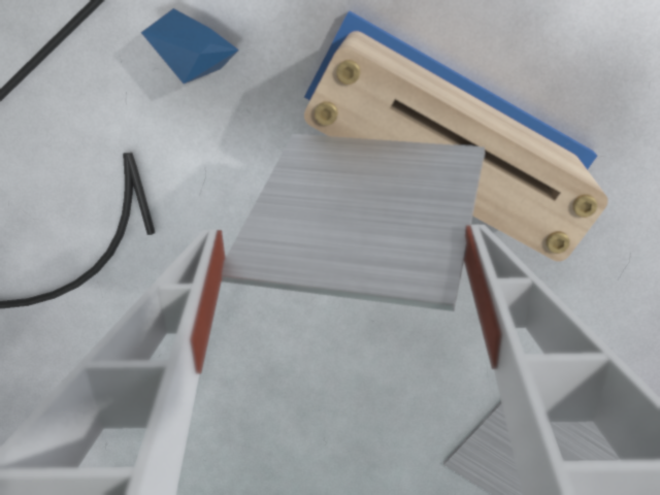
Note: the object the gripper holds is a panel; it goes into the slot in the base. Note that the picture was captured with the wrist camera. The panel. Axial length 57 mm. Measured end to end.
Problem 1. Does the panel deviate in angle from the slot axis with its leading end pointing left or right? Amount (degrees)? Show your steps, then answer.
Leading end at (385, 143)
50 mm back along its center line: (338, 270)
If it were straight, that would be at (376, 205)
The difference has a component of 38.3 px left
At about 4.69 px/mm, that's 38.3 / 4.69 = 8.2 mm
Its rear end leans asin(8.2 / 50) = 9° that way, so its leading end points right
Final answer: Right, 9°
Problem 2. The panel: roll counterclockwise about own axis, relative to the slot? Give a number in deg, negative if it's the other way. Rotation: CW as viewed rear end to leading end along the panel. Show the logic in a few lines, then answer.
Across its leading end, its midline runs from (293, 136) to (484, 150)
Matched to the slot, that would run from (299, 95) to (469, 188)
So it's rolled about 30° counterclockwise
Final answer: +30
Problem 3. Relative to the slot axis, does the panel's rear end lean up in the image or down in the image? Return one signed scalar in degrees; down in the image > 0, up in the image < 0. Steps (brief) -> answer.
Leading end at (385, 143)
50 mm back along its center line: (338, 270)
If it were straight, that would be at (376, 205)
The difference has a component of 73.3 px down in the image
At about 4.35 px/mm, that's 73.3 / 4.35 = 16.9 mm
Its rear end leans asin(16.9 / 50) = 20° that way, so its leading end points up in the image
Final answer: +20
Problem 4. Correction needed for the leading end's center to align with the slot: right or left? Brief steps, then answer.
Leading end at (385, 143), slot at (476, 150)
Gap along the axis ≈ 6.8 mm
Pushed straight in, it lands at (386, 136)
Its miss has a component of 90.1 px left
Scale that way ≈ 3.64 px/mm
Offset = 90.1 / 3.64 = 24.8 mm
Final answer: Right
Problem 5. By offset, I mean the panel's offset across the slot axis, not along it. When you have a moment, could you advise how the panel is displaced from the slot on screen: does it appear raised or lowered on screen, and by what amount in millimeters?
Raised, 3.3 mm
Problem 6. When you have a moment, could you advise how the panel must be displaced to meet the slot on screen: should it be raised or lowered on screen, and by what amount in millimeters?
Lowered, 3.3 mm
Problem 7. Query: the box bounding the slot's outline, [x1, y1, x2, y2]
[389, 98, 561, 201]
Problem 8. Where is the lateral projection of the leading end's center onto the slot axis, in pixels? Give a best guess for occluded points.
(478, 157)
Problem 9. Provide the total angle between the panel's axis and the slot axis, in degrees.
22°
